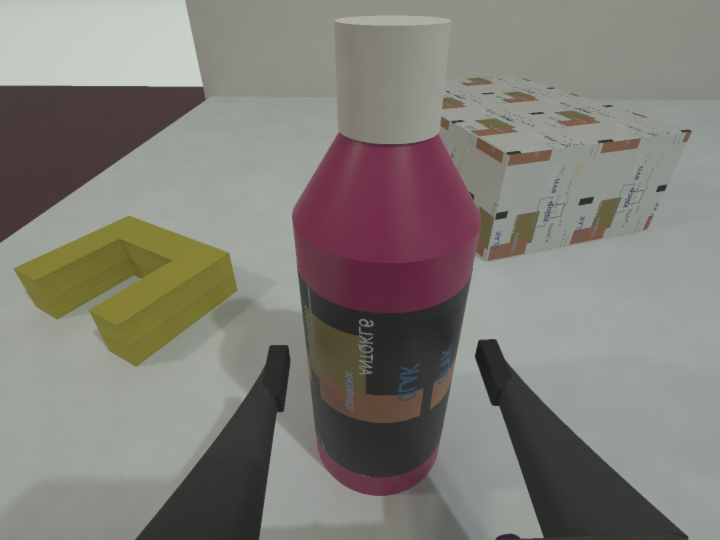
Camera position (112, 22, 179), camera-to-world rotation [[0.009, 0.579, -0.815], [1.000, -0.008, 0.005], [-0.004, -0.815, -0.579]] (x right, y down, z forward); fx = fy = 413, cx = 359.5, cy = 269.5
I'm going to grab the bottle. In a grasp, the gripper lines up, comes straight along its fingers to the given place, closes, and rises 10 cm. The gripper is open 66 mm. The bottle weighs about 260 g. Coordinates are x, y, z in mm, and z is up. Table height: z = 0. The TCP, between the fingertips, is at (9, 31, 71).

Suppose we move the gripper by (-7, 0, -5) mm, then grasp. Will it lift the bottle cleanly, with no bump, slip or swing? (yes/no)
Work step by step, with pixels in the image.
Open fingertips: (294, 347) and (470, 343)
Their height above the table: 66 mm
Way in: clear.
The fingers overlap it by 23 mm from their tips.
Width at the pads: 56 mm
Once gripped, the pads press on it about 15° from head-on.
Weight: about 260 g
Center of mass: (381, 324)
The pads can hold that.
Answer: yes

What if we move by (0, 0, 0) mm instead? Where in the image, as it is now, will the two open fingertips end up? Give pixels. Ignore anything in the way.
(290, 353) and (476, 348)

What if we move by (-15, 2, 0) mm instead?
(300, 324) and (472, 319)

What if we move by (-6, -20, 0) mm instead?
(237, 341) and (418, 336)

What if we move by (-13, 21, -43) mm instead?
(351, 399) and (500, 395)

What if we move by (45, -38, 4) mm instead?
(118, 476) and (375, 467)

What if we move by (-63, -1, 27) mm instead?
(300, 203) and (450, 201)

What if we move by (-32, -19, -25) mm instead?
(262, 340) and (408, 336)

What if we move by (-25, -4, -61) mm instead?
(301, 402) and (436, 398)
